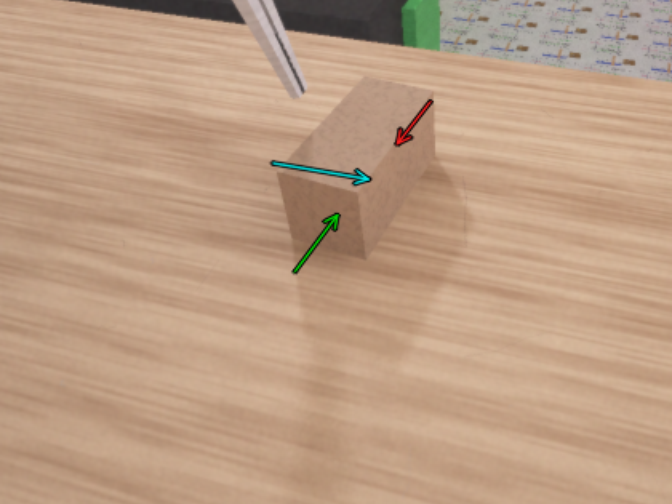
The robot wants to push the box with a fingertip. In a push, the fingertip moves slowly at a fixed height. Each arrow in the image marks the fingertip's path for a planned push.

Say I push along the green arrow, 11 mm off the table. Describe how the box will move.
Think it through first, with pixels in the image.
The push goes from [294, 271] to [337, 215].
In the image, it goes mostly up.
The center of mass is at [365, 161]. Projected to the push's height, it's at [367, 177].
The push's line passes through the center of mass.
Pushing up, through the center of mass, slides it with almost no turn.
Answer: It slides along with almost no turn.
